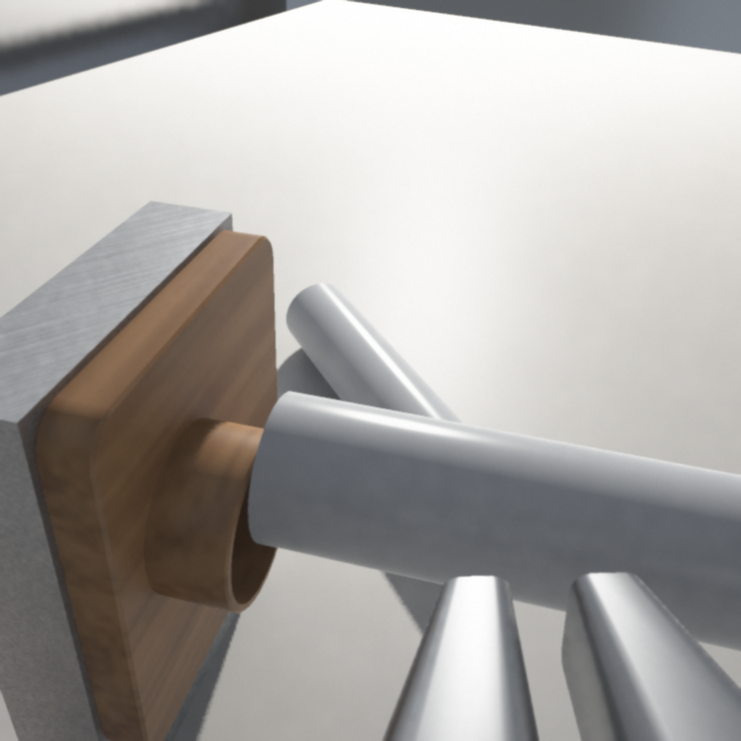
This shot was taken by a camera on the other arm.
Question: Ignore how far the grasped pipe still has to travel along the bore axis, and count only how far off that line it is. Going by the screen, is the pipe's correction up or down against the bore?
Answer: The correction is down on the screen.
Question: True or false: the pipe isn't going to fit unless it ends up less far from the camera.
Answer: False
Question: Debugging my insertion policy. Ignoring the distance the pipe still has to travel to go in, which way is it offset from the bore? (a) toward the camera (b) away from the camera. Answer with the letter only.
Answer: a
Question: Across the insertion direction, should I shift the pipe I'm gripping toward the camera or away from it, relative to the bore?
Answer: I should shift it away from the camera.
